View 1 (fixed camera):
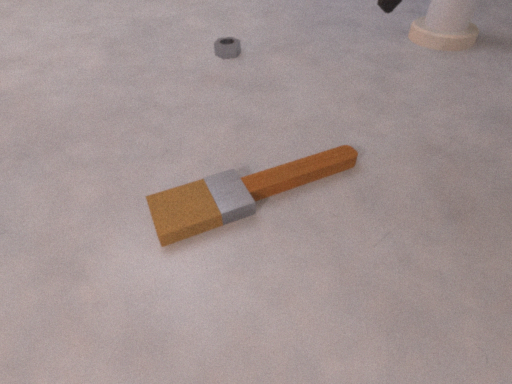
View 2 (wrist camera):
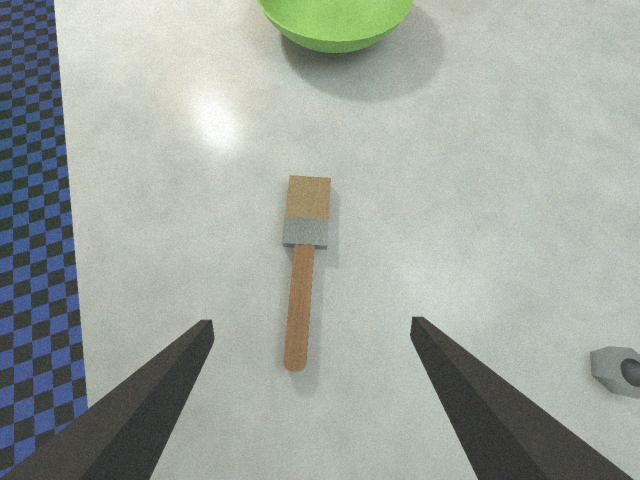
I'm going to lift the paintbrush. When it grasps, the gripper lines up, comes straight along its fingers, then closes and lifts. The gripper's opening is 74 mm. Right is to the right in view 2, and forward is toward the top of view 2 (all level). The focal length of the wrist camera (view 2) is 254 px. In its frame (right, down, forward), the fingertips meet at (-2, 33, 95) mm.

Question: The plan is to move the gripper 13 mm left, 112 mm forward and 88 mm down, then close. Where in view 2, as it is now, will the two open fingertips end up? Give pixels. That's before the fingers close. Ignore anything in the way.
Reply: (255, 186) and (343, 186)

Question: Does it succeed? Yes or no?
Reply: No
